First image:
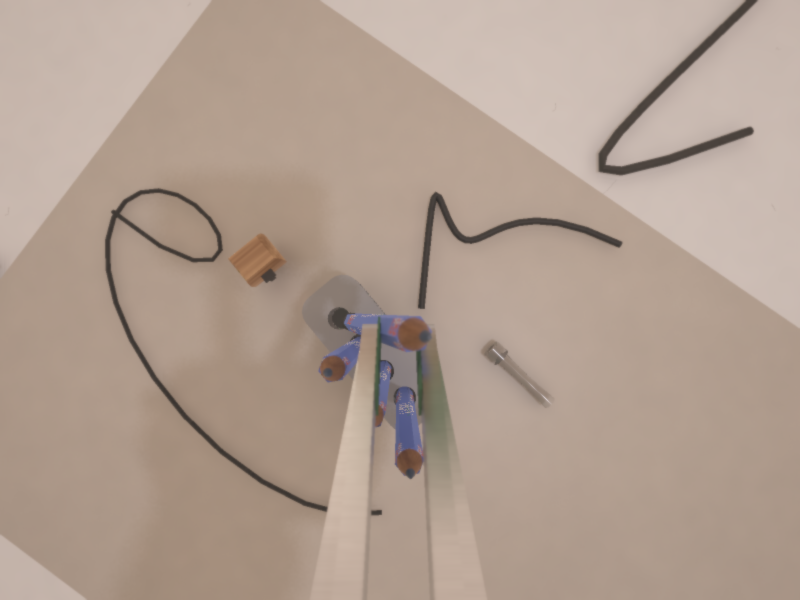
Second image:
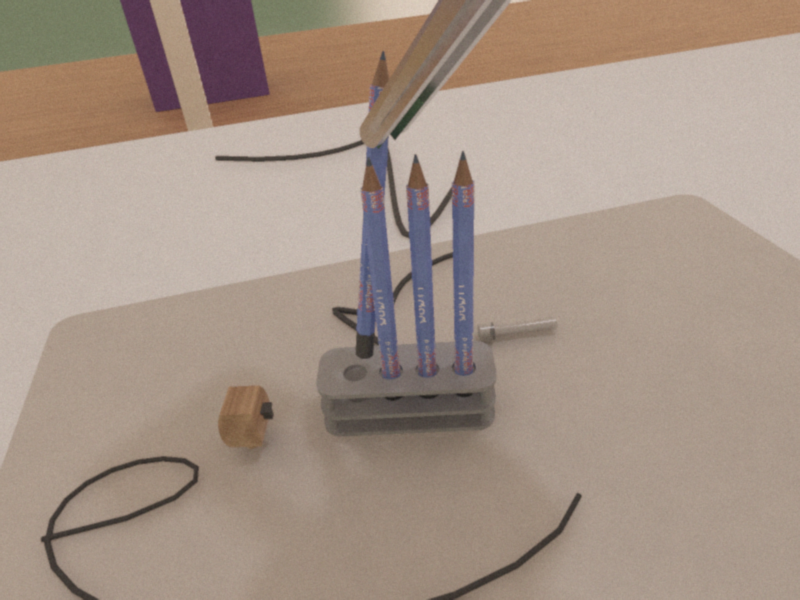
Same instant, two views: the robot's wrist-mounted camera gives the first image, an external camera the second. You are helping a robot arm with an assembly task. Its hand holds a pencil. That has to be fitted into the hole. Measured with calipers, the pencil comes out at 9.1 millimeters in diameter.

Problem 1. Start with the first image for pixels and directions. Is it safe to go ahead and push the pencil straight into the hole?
Not yet. Tilt the pencil's back end 13° to the left, pivoting on its leading end. Move the pencil 6.6 mm to the left and 1.4 mm toward the top of the picture. Then slide it straight in.
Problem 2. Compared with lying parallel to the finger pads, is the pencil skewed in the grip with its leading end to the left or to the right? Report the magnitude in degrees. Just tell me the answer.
13° left
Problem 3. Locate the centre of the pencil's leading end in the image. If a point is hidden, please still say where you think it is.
[349, 321]
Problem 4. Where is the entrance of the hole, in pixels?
[339, 318]
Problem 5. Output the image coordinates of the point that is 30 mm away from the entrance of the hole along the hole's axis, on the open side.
[330, 319]
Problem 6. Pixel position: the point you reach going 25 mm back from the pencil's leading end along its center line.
[355, 322]
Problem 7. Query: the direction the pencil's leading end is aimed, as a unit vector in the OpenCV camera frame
[-0.23, 0.05, 0.97]
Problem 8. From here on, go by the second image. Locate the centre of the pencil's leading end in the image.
[364, 355]
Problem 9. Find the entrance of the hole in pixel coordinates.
[354, 372]
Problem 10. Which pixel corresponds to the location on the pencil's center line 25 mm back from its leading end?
[366, 311]
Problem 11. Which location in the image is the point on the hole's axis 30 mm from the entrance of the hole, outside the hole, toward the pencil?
[347, 327]
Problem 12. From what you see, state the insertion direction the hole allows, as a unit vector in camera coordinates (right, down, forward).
[0.07, 0.80, 0.60]
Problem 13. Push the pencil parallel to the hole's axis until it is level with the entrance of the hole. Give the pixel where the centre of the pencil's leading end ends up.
[365, 366]
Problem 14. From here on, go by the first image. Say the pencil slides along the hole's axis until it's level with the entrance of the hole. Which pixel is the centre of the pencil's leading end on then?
[351, 321]
